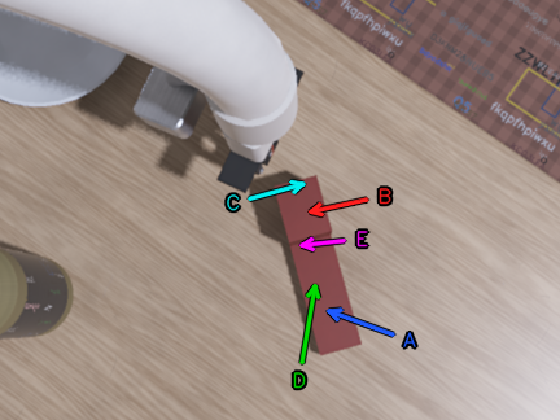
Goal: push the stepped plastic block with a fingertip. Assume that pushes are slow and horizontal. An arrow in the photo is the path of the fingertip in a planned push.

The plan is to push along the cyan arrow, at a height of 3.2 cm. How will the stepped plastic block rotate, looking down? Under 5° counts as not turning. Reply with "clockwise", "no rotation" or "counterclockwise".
clockwise
